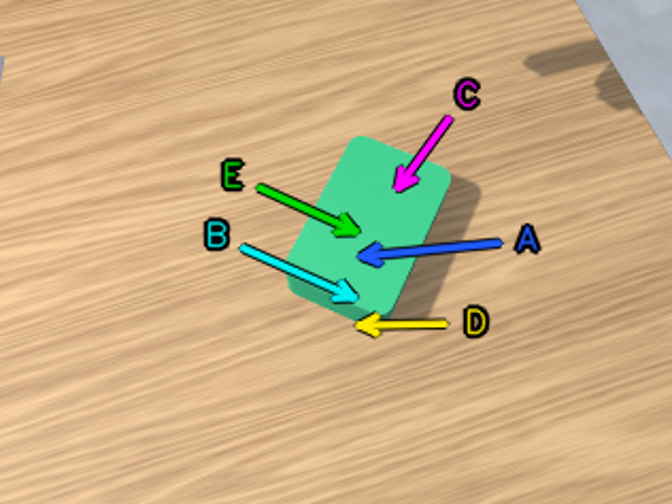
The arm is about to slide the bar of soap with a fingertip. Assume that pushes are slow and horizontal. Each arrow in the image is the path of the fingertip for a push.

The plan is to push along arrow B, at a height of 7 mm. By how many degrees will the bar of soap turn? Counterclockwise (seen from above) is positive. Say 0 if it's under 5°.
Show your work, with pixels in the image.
The push goes from [243, 248] to [353, 297].
In the image, it goes mostly right.
The center of mass is at [368, 230]. Projected to the push's height, it's at [367, 235].
The push's line passes below the center of mass.
Pushing right, below the center of mass, turns it counterclockwise.
Answer: 36
